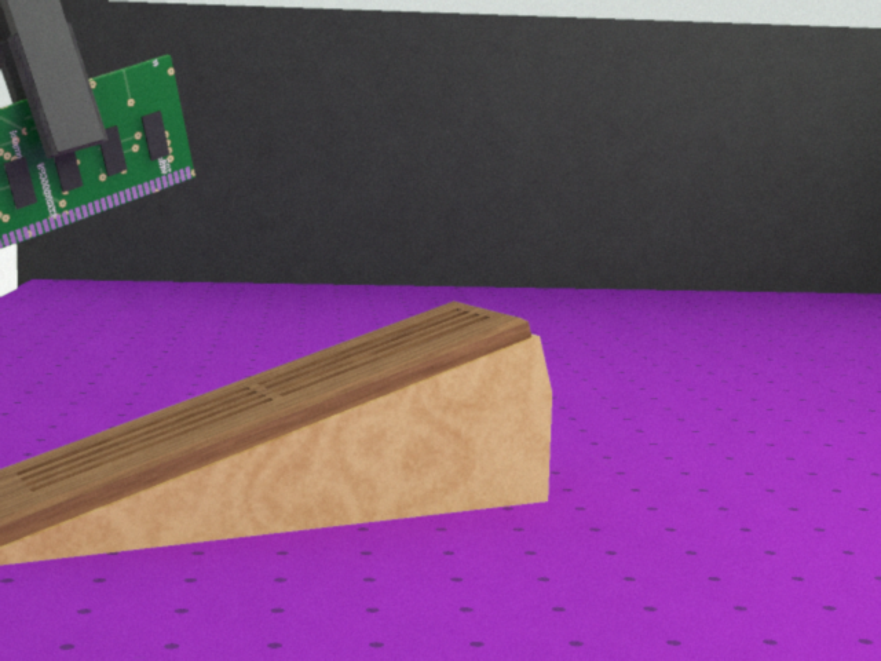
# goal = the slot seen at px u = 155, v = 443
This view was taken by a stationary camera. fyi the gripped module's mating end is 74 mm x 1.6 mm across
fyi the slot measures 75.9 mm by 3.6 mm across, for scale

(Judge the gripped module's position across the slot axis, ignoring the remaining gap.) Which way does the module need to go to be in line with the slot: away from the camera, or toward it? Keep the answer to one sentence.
It needs to go toward the camera.
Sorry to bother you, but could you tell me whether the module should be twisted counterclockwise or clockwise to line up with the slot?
Clockwise
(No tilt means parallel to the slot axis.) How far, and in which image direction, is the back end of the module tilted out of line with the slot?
3° to the right
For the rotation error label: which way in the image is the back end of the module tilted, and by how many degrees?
Right, 3°
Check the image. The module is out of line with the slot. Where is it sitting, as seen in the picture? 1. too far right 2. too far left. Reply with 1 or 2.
2
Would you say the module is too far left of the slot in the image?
Yes
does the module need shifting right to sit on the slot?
yes
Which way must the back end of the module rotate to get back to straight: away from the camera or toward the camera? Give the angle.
Away from the camera, 15°
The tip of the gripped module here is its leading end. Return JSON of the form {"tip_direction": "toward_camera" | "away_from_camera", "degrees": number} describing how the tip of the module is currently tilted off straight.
{"tip_direction": "away_from_camera", "degrees": 15}
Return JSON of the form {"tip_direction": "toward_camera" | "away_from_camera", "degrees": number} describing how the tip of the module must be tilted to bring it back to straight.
{"tip_direction": "toward_camera", "degrees": 15}
